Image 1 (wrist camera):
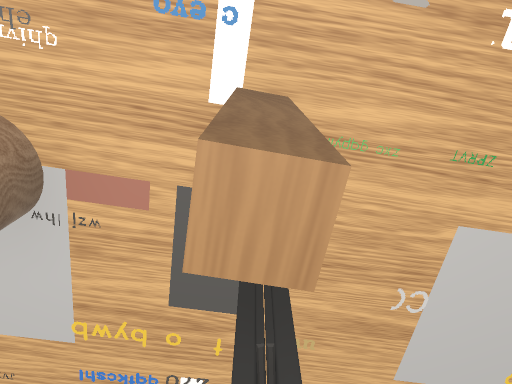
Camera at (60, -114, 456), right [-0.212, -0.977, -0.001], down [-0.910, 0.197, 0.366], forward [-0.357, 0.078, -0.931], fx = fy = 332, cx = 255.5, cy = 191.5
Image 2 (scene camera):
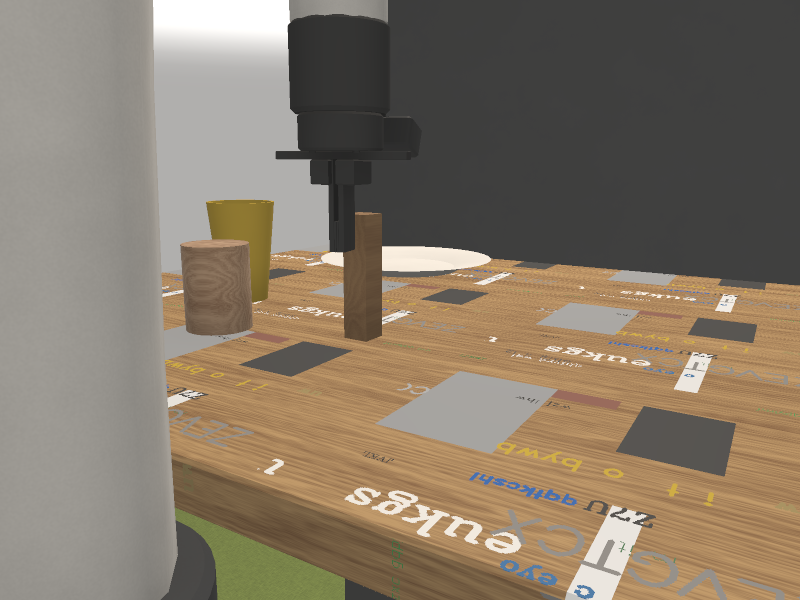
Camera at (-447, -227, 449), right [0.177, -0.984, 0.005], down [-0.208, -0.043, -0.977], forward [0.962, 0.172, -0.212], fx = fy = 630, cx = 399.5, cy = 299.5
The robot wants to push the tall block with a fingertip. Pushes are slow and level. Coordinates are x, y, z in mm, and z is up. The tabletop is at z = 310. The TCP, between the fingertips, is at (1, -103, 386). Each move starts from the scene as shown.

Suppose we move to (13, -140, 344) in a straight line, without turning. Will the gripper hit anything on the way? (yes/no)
yes

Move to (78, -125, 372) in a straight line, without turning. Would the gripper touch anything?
Yes.

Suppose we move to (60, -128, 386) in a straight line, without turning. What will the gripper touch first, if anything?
The tall block
